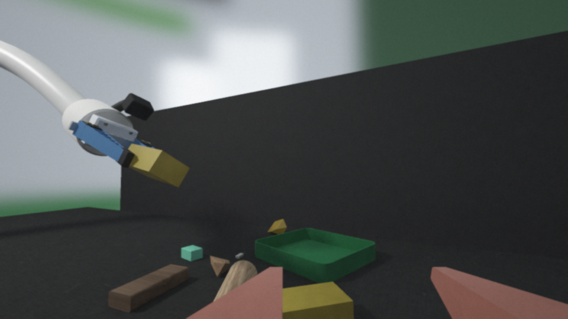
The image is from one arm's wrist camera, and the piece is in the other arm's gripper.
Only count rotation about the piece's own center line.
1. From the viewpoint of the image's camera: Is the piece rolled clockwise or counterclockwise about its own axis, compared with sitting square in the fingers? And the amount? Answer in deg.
clockwise, 14°
